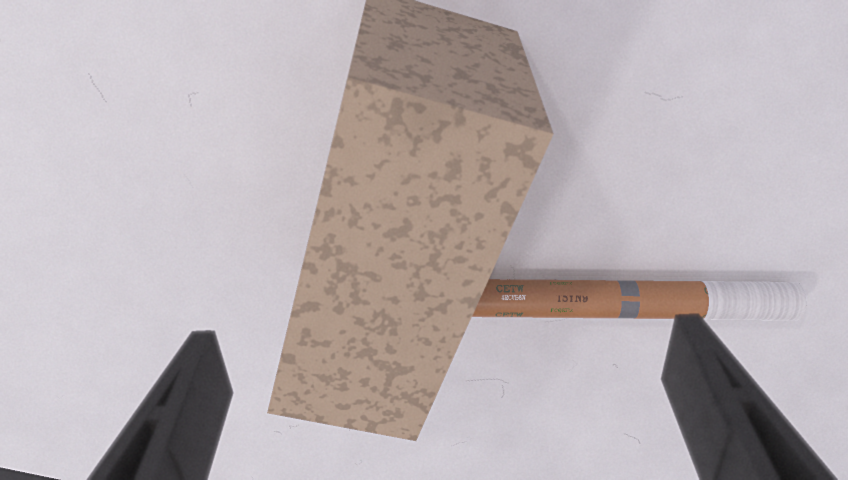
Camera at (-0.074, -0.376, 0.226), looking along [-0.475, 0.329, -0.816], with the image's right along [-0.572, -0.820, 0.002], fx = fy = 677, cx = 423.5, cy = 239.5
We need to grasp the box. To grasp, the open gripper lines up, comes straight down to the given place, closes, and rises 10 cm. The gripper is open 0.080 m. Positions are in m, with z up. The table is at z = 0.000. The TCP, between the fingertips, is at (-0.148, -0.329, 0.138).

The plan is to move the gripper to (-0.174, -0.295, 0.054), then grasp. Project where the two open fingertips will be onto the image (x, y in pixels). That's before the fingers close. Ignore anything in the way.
(268, 259) and (521, 250)

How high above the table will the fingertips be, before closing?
0.054 m

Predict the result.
It's held firmly, and lifts cleanly.
